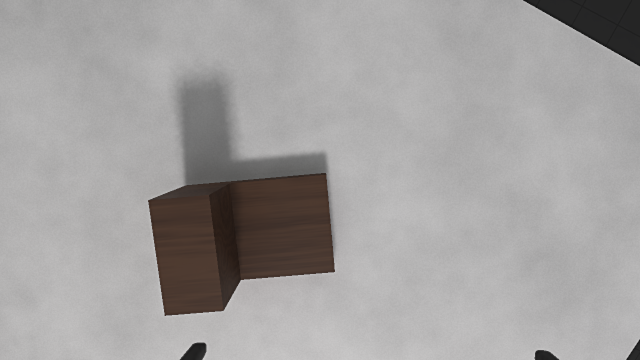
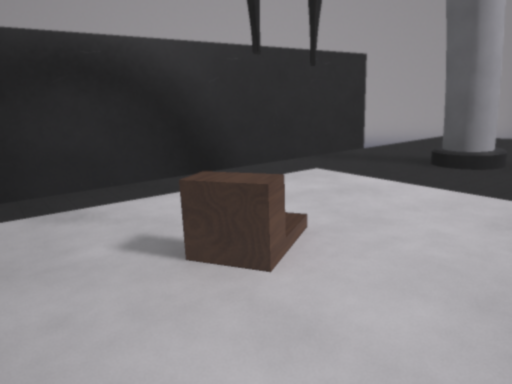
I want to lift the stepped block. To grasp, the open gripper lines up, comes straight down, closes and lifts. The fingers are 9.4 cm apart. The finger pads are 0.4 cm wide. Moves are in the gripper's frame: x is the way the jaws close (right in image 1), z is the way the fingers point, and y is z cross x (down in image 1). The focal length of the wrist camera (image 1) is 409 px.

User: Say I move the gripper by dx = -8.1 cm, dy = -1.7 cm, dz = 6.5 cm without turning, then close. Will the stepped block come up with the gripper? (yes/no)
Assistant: no
